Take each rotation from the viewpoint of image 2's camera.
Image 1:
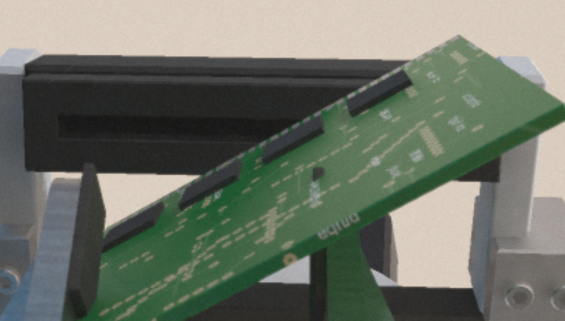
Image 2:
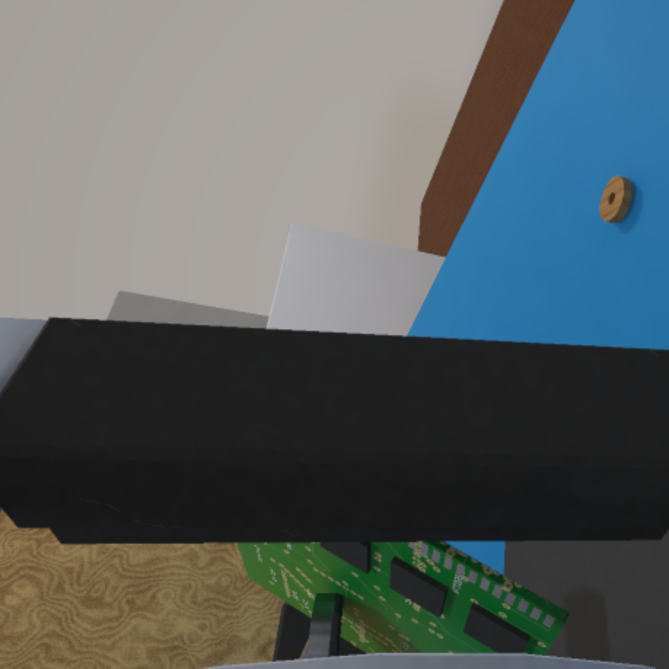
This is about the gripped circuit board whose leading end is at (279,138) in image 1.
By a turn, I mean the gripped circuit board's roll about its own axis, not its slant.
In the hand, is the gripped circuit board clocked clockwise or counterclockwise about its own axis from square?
clockwise
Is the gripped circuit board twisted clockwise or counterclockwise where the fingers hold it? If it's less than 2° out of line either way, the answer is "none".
clockwise
